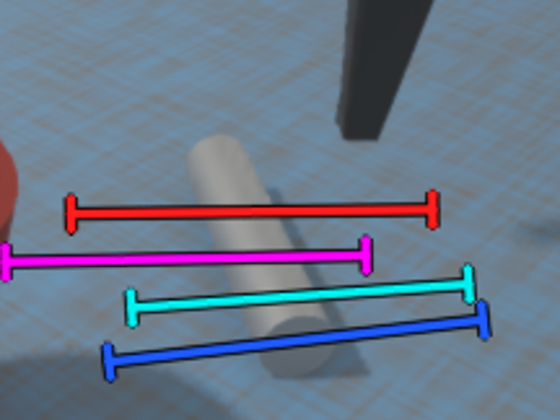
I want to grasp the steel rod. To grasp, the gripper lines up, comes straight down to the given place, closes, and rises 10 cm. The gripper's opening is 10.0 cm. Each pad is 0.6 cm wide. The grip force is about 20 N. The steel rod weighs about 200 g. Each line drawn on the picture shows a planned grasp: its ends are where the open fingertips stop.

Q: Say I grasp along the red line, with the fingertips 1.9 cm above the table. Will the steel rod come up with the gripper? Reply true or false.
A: false
